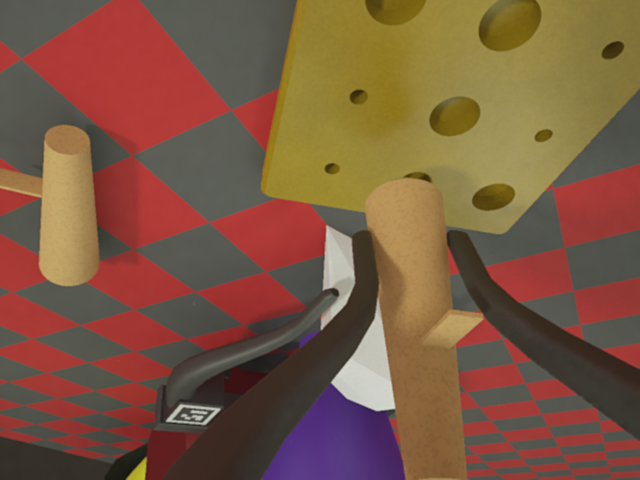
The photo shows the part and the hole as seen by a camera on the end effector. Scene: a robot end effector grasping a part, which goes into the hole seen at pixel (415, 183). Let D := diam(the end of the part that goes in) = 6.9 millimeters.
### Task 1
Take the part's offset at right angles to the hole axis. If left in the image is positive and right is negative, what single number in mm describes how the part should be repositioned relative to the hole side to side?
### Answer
-3.3 mm
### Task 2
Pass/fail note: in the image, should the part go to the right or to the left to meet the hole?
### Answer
To the right
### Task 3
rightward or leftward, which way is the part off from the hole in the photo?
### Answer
leftward
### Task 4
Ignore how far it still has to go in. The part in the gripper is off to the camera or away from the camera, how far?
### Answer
To the camera, 10.9 mm.
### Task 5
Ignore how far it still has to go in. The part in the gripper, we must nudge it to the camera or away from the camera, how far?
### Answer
Away from the camera, 10.9 mm.
